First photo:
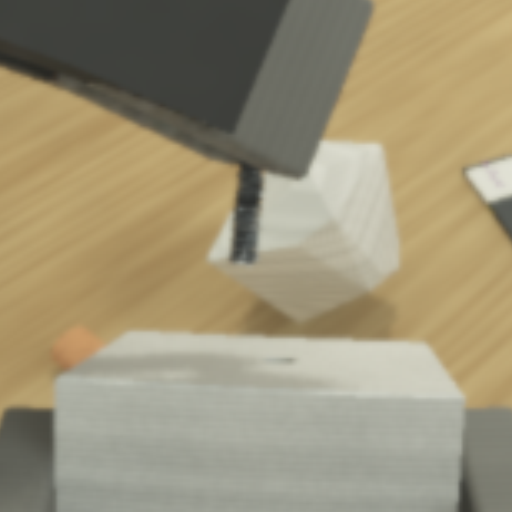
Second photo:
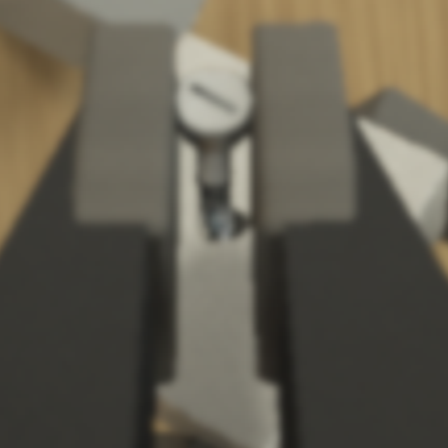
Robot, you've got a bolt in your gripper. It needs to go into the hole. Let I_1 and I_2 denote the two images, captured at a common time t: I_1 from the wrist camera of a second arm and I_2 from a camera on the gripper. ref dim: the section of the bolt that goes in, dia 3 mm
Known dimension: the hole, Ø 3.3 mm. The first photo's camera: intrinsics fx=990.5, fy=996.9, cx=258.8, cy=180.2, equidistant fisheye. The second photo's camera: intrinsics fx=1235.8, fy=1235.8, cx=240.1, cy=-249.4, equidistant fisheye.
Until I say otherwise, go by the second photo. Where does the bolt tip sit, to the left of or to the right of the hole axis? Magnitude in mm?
Left, 1.5 mm
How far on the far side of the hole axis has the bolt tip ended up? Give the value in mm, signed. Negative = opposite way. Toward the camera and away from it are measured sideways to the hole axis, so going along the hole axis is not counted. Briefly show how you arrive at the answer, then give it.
The second photo: tip at (214, 227), hole at (231, 223)
The first photo: tip at (243, 262), hole at (279, 360)
Let g be the gap along the axis, d the offset away from the second photo's camera, and s the offset to the right in the second photo
s ≈ -1.5 mm
In the second photo it looks 0.1 mm out along the axis: 0.39 g + 0.92 d + 0.02 s = 0.1
In the first photo it looks 8.9 mm out along the axis: 0.99 g + 0.12 d - 0.11 s = 8.9
Solving: g = 9.3 mm, d = -3.8 mm
Final answer: -3.8
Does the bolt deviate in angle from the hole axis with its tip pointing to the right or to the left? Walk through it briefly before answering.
Tip at (214, 227)
20 mm back along its center line: (213, 126)
If it were straight, that would be at (180, 126)
The difference has a component of 31.9 px to the right
At about 13.73 px/mm, that's 31.9 / 13.73 = 2.3 mm
Its rear end leans asin(2.3 / 20) = 7° that way, so its tip points to the left
Final answer: Left
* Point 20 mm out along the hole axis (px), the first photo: (287, 150)
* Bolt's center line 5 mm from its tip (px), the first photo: (247, 209)
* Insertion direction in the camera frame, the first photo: [-0.03, 1.00, -0.02]
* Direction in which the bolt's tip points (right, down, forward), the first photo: [-0.09, 0.99, 0.09]
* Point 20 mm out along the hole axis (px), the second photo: (203, 131)
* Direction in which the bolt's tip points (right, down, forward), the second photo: [-0.01, 0.69, 0.72]
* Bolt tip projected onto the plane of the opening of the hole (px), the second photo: (227, 264)
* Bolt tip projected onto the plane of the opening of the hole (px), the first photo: (239, 361)
